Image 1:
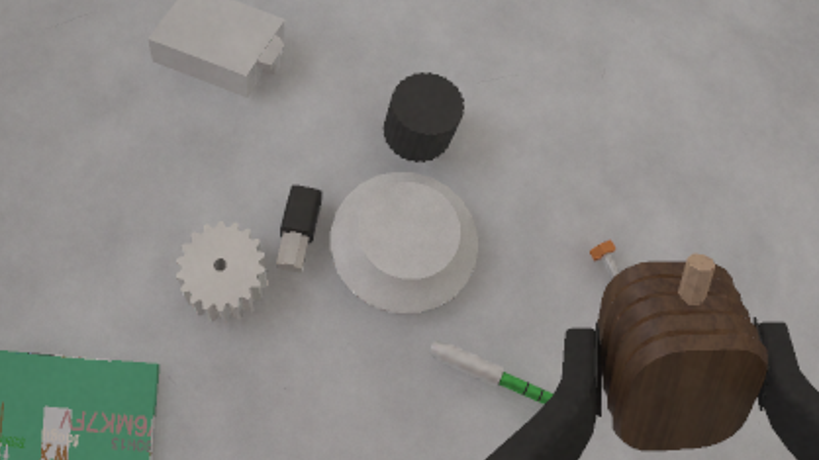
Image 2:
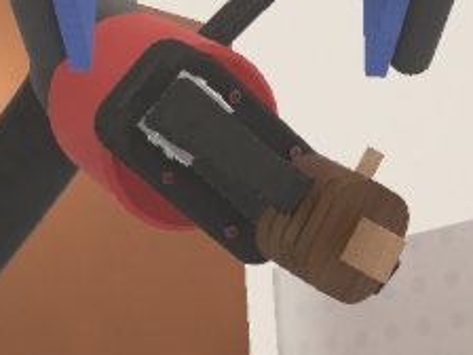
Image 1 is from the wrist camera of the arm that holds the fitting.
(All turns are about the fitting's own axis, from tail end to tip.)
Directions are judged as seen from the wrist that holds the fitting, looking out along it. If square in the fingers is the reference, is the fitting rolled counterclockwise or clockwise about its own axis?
clockwise
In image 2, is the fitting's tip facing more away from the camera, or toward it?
toward
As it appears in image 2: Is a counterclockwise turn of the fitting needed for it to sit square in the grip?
no
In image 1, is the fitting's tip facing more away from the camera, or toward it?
away
